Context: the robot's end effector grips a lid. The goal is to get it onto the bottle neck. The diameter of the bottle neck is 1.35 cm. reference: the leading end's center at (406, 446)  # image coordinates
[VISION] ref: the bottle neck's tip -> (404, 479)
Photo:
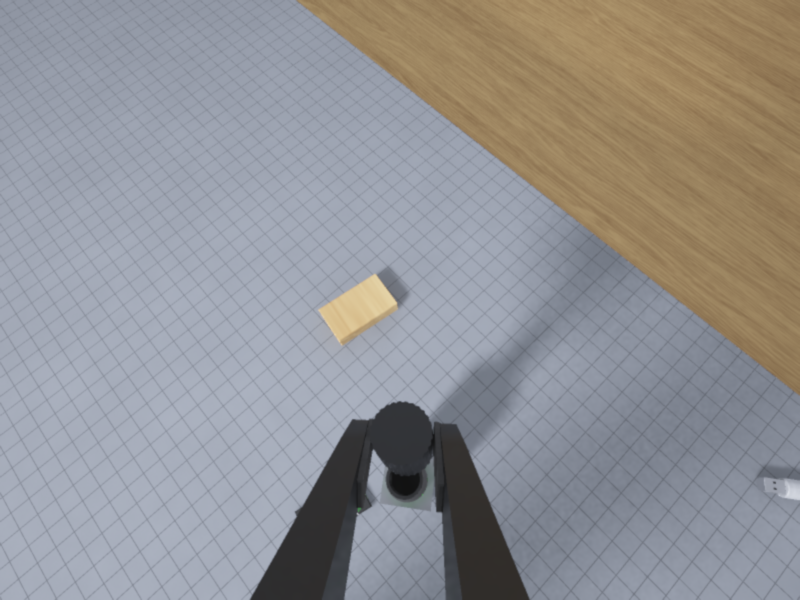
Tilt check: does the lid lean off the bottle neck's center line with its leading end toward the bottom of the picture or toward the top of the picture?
Down
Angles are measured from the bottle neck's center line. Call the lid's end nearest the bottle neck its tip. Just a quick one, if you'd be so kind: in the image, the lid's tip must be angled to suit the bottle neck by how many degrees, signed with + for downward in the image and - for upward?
-7°
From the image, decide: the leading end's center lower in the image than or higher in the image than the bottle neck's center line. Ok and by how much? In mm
10.4 mm higher
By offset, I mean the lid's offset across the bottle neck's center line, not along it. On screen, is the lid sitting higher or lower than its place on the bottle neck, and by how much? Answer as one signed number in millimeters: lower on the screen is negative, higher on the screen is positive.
+10.4 mm
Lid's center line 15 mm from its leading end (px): (402, 437)
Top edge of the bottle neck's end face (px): (404, 459)
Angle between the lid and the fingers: 45°
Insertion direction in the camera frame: [0.04, 0.36, 0.93]
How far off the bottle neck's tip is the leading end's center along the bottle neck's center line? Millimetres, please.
Unclear when looking along the axis: roughly 0 to 16 mm. A side view would settle it.
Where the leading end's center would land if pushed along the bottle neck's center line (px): (407, 448)
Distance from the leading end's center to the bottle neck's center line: 10.5 mm
